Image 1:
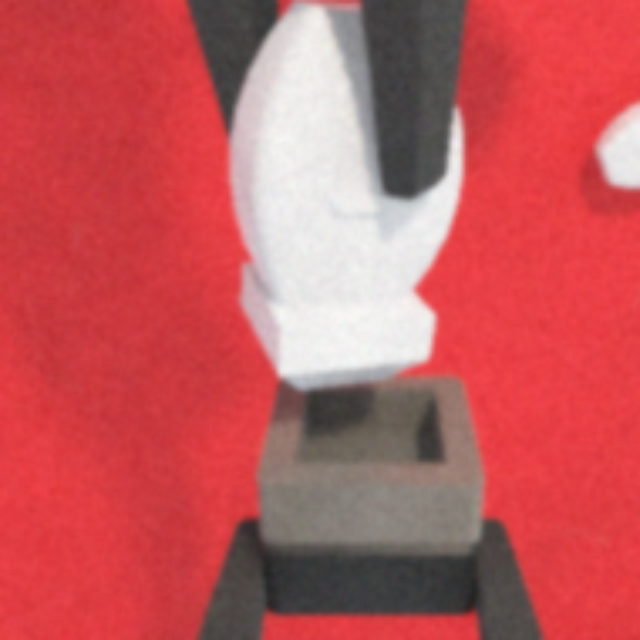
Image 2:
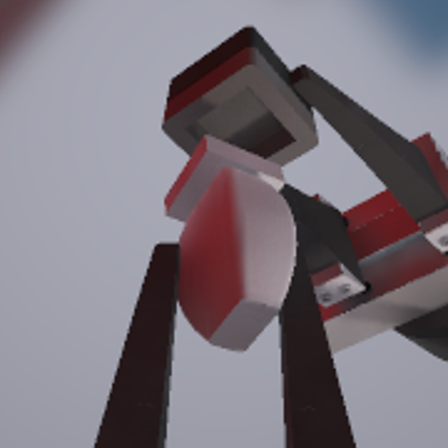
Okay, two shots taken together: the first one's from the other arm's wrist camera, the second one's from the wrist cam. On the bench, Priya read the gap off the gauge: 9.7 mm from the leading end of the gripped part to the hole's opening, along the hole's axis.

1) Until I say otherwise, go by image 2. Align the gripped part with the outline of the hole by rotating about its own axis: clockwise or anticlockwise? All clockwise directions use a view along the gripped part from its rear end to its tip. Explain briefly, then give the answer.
Across its tip, its midline runs from (199, 160) to (241, 177)
Matched to the hole, that would run from (205, 154) to (235, 182)
So it's rolled about 22° anticlockwise
Final answer: clockwise

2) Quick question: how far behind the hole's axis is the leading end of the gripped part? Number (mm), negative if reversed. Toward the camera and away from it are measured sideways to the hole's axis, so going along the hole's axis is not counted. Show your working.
Image 2: tip at (220, 168), hole at (240, 134)
Image 1: tip at (327, 362), hole at (370, 423)
Let g be the gap along the axis, d the offset away from image 2's camera, and s the offset to the right in image 2
s ≈ -5.0 mm
In image 2 it looks 8.2 mm out along the axis: 0.57 g + 0.82 d + 0.02 s = 8.2
In image 1 it looks 8.5 mm out along the axis: 0.85 g - 0.41 d - 0.33 s = 8.5
Solving: g = 9.7 mm, d = 3.4 mm
Final answer: +3.4

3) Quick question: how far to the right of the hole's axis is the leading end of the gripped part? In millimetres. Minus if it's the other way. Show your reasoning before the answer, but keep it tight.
Tip at (220, 168), hole at (240, 134)
Gap along the axis ≈ 9.7 mm
Pushed straight in, it lands at (221, 145)
Its miss has a component of 19.4 px to the left
Scale that way ≈ 3.9 px/mm
Offset = 19.4 / 3.9 = 5.0 mm
Final answer: -5.0

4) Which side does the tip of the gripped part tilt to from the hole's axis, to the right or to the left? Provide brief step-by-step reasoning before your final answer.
Tip at (220, 168)
30 mm back along its center line: (233, 258)
If it were straight, that would be at (217, 261)
The difference has a component of 16.3 px to the right
At about 4.99 px/mm, that's 16.3 / 4.99 = 3.3 mm
Its rear end leans asin(3.3 / 30) = 6° that way, so its tip points to the left
Final answer: left

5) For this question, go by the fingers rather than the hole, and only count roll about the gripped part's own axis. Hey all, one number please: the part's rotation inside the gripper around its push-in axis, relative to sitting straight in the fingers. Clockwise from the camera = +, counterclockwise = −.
29°

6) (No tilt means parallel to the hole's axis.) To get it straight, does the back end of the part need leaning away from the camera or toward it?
Away from the camera
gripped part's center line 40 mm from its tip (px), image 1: (353, 66)
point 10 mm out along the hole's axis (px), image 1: (370, 362)
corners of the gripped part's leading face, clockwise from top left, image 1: (275, 346), (352, 339), (382, 379), (299, 389)
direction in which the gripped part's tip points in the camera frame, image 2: [-0.09, -0.53, 0.84]
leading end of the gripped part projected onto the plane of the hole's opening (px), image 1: (329, 422)
